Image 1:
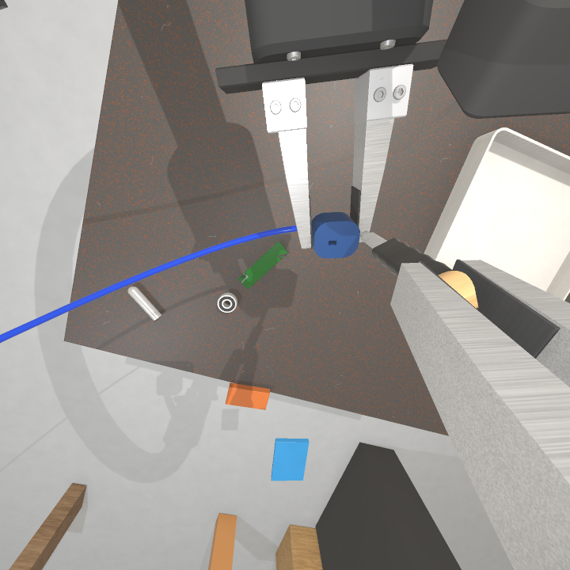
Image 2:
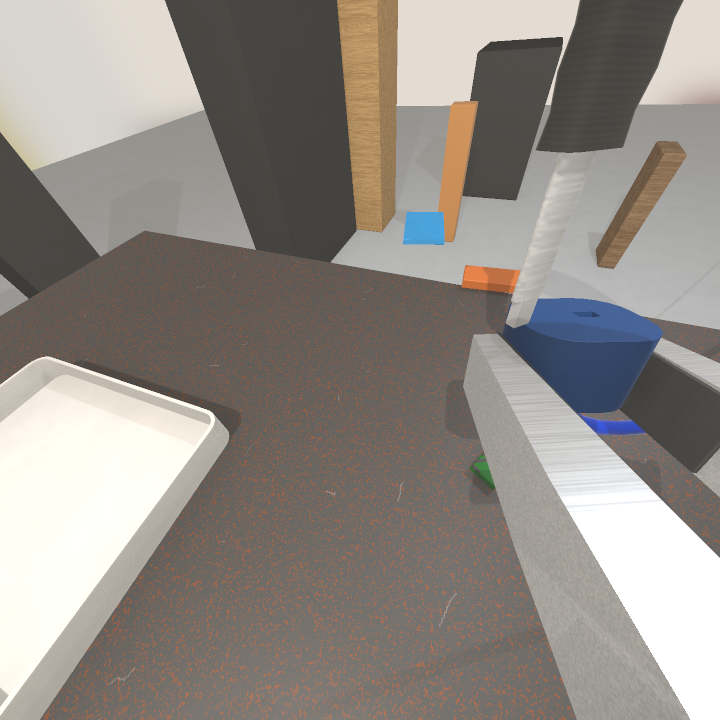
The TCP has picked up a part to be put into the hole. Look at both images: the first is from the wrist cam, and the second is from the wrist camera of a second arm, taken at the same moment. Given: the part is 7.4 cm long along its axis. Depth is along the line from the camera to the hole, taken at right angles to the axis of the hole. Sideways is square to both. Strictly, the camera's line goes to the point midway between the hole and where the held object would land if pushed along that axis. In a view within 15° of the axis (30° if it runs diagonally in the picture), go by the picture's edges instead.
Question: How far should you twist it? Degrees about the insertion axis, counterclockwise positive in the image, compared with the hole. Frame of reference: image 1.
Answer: -26.4

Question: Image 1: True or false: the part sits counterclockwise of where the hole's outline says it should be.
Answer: True.

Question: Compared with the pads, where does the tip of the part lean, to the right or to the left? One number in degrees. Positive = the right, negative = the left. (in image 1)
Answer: -0.1

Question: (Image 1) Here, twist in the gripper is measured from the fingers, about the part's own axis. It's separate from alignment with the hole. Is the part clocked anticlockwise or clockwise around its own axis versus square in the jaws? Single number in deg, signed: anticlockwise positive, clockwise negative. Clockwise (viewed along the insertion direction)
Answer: 26.4

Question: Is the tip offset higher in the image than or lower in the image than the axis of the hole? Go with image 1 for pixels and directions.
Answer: Higher

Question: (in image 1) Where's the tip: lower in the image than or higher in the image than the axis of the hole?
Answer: Higher

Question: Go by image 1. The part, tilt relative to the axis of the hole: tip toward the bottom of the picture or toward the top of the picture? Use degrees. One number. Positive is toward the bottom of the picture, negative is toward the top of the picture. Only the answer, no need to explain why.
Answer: 7.5

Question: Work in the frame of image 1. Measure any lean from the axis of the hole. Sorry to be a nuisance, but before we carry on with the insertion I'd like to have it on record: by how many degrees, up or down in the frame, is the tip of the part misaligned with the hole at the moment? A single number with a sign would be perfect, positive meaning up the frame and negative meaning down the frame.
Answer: -7.5°
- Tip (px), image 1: (363, 233)
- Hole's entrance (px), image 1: (332, 242)
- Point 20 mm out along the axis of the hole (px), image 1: (341, 260)
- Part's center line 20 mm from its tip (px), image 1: (378, 244)
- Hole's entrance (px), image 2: (586, 314)
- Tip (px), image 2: (516, 323)
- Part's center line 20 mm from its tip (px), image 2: (557, 208)
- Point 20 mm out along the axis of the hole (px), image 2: (630, 203)
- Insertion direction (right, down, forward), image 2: [0.02, 0.85, 0.53]
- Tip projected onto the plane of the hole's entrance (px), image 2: (516, 325)
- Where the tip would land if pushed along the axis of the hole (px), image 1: (363, 233)

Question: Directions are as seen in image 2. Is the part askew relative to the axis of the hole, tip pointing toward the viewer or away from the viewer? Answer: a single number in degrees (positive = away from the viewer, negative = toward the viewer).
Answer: 6.4
